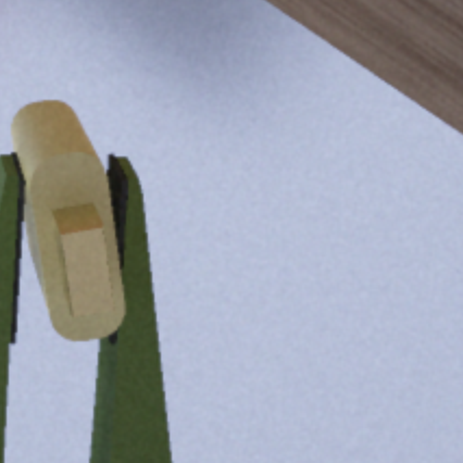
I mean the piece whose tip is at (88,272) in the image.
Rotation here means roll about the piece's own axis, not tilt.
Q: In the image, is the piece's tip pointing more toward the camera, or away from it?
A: Toward
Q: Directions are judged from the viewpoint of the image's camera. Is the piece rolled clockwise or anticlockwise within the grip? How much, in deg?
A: 11° anticlockwise
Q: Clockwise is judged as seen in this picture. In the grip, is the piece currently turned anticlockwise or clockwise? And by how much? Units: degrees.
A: 11° anticlockwise
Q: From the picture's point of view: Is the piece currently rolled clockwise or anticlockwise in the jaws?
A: Anticlockwise
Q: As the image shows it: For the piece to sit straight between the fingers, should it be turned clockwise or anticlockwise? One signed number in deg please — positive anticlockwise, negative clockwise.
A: -11
